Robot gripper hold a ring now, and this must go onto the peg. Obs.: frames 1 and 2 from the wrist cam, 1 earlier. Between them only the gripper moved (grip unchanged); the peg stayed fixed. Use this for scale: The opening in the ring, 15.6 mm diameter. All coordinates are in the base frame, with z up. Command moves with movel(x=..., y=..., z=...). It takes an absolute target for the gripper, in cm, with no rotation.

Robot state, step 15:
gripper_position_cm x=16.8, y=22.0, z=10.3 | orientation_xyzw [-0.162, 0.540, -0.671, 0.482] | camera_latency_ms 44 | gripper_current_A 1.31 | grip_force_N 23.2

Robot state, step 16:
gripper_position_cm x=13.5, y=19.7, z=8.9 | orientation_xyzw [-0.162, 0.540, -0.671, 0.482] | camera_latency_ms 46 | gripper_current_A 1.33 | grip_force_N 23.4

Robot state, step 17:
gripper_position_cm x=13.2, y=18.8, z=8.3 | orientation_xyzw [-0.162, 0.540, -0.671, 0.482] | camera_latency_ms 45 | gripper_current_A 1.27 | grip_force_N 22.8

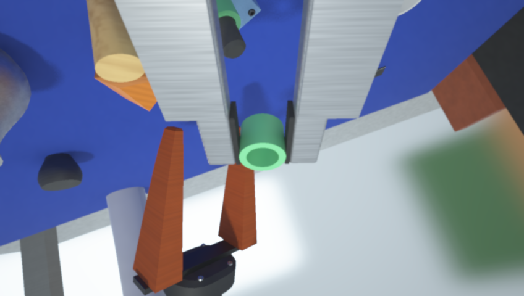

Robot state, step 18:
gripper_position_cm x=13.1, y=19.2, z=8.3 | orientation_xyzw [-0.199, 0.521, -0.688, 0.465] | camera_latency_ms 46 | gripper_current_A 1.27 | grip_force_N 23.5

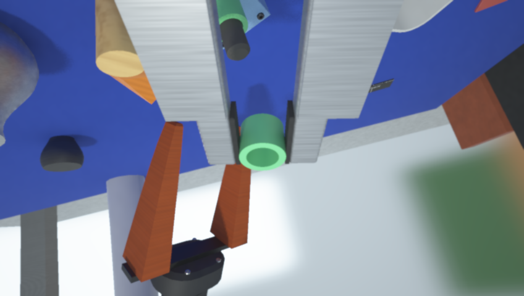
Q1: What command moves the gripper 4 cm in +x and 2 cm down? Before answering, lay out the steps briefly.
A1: Now at x=13.1, y=19.2, z=8.3
Move by x=4.0, y=0.0, z=-2.0
x: 13.1 + 4.0 = 17.1
y: 19.2 + 0.0 = 19.2
z: 8.3 - 2.0 = 6.3
Answer: movel(x=17.1, y=19.2, z=6.3)
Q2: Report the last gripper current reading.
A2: 1.27 A
